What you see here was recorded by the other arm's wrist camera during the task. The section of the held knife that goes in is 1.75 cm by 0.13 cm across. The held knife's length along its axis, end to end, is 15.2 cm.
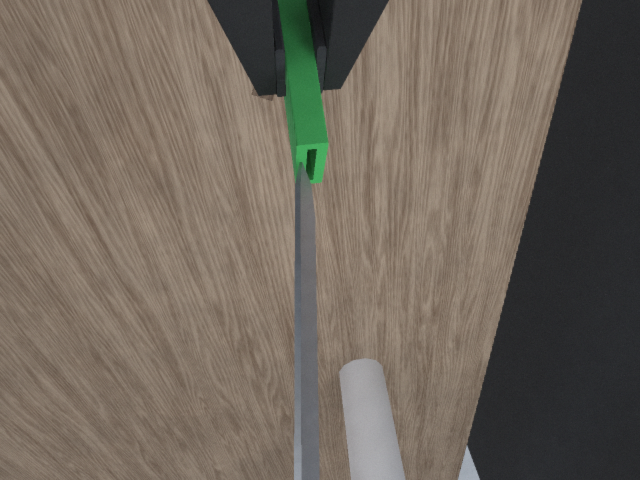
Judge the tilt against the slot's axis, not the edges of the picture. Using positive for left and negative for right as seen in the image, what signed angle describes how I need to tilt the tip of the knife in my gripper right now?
6.4°

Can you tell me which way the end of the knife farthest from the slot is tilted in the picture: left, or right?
Left

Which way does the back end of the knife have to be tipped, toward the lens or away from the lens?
Away from the lens

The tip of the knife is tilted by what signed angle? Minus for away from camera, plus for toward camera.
-8.3°

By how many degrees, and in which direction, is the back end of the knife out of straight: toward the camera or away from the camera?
8.3°, toward the camera

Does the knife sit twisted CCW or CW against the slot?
It sits twisted 13.5° CCW.

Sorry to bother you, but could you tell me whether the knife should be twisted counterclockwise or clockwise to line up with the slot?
Clockwise

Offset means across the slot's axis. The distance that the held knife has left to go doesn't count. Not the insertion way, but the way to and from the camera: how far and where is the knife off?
1.7 mm too far from the camera

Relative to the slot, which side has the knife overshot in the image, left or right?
Left
